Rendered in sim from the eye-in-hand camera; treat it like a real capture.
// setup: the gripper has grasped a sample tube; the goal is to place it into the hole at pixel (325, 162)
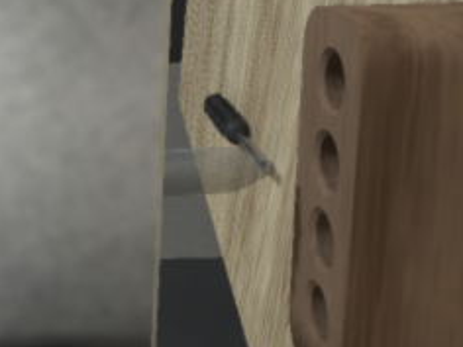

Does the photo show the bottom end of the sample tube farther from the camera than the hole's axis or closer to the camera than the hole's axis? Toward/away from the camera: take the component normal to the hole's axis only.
Farther
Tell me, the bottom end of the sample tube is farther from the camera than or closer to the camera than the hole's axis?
Farther
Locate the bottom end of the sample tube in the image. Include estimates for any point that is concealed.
[273, 167]
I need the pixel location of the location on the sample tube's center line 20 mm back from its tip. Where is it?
[194, 171]
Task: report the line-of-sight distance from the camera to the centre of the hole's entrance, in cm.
16.7 cm
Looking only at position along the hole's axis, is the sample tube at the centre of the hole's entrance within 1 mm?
No
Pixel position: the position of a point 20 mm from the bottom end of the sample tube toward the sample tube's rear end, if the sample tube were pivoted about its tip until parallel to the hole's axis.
[194, 168]
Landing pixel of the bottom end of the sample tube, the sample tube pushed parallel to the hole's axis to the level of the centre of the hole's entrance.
[301, 166]
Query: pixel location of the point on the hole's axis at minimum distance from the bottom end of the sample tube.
[294, 163]
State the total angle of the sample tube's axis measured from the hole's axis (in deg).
2°
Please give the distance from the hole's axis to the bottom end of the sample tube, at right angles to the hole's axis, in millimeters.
15.7 mm
